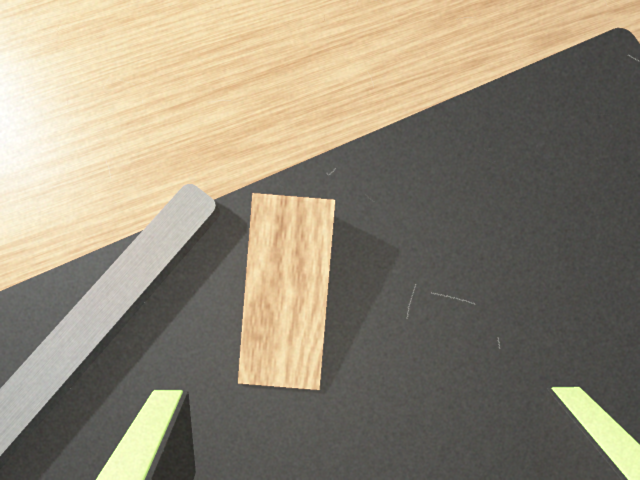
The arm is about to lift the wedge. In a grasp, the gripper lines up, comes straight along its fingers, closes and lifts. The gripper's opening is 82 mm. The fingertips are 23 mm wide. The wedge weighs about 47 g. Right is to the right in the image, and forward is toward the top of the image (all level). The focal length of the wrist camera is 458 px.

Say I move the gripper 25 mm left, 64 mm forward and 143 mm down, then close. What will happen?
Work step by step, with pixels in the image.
Open fingertips: (218, 266) and (362, 266)
Their height above the table: 12 mm
Way in: clear.
The fingers overlap it by 12 mm from their tips.
Width at the pads: 47 mm
Once gripped, the pads press on it head-on.
Weight: about 47 g
Center of mass: (289, 269)
The pads can hold that.
Answer: It's held firmly, and lifts cleanly.

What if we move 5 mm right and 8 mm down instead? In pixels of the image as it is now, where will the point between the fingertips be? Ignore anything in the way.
(384, 425)

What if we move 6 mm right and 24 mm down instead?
(377, 415)

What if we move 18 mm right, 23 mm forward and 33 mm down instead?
(408, 333)

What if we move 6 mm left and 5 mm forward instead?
(343, 407)

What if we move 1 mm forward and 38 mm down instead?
(352, 404)

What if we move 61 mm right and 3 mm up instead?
(631, 432)
